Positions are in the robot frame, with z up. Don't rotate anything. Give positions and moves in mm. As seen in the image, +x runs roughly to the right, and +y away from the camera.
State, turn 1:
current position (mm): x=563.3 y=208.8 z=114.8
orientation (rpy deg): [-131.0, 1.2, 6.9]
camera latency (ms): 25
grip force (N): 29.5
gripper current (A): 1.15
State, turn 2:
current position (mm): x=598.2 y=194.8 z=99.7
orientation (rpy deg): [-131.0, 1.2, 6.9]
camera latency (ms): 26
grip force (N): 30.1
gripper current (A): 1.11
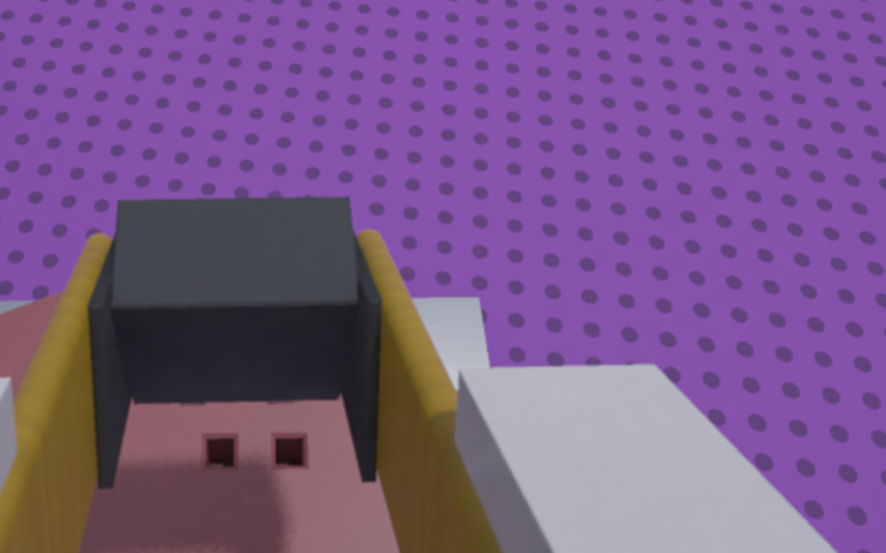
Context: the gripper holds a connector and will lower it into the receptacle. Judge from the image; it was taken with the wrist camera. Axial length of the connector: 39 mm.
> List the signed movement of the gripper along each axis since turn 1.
x=34.9 y=-14.0 z=-15.1
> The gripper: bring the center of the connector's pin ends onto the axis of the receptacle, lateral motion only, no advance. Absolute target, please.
x=600.1 y=197.9 z=99.7
